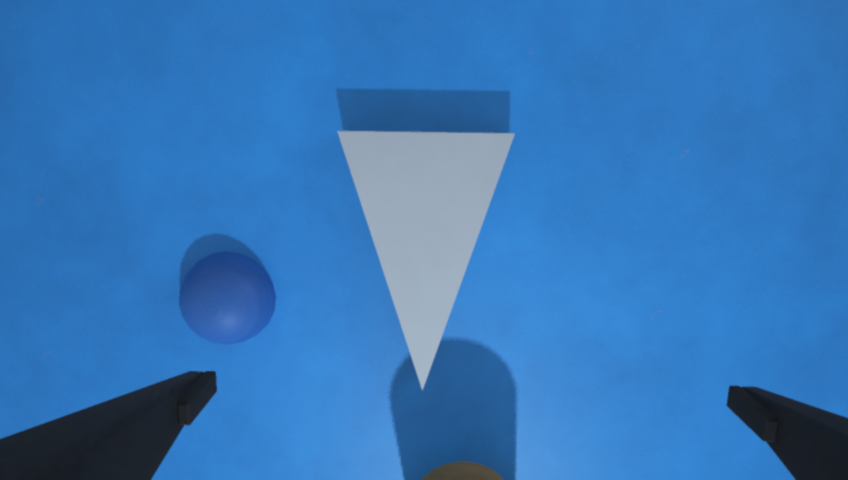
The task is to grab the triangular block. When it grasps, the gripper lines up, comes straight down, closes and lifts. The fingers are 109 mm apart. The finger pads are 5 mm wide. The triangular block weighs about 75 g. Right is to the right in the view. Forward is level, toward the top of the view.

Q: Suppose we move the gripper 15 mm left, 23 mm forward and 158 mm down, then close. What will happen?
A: It's held firmly, and lifts cleanly.

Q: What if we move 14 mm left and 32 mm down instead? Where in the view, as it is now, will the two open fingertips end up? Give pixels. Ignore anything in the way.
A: (208, 329) and (616, 340)

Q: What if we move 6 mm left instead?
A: (189, 380) and (697, 395)

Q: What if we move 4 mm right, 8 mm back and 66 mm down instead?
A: (304, 315) and (638, 324)
